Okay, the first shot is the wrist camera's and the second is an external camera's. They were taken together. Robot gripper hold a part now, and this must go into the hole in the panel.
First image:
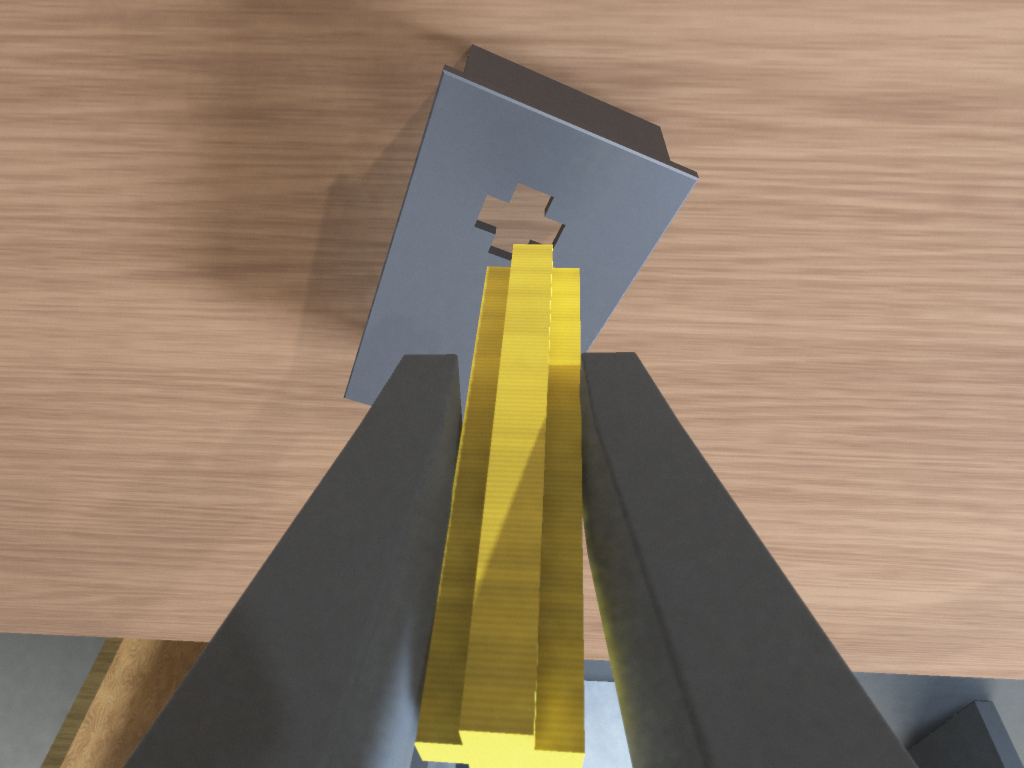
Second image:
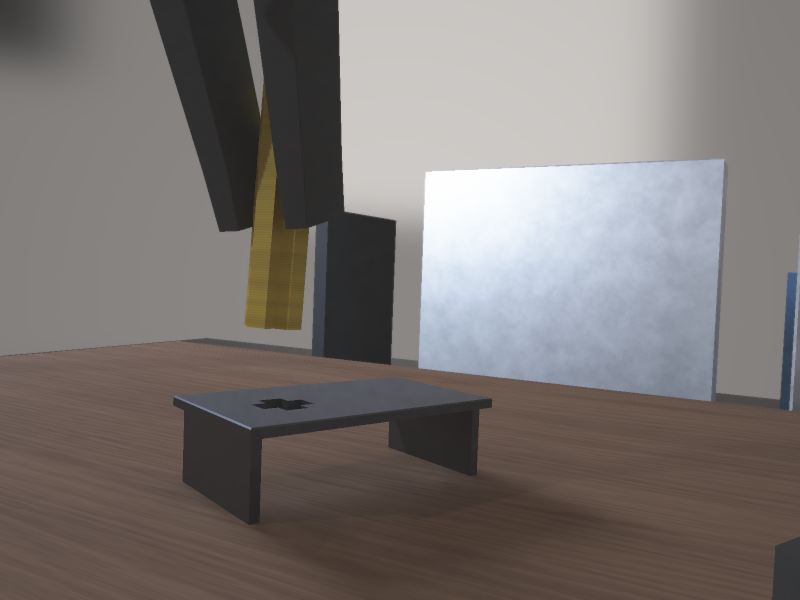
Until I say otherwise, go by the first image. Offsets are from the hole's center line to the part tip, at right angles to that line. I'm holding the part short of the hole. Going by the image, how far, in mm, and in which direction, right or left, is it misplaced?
3 mm, right
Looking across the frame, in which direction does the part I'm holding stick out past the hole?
To the right.
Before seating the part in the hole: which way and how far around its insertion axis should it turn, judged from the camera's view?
clockwise 23°
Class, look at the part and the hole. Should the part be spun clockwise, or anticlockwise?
clockwise
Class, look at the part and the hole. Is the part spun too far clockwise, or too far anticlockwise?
anticlockwise
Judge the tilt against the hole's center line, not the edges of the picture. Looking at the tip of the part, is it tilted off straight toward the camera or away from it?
Toward
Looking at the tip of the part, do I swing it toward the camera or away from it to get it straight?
Away
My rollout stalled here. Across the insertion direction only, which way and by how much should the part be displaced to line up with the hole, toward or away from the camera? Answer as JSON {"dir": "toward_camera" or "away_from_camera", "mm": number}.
{"dir": "away_from_camera", "mm": 2}
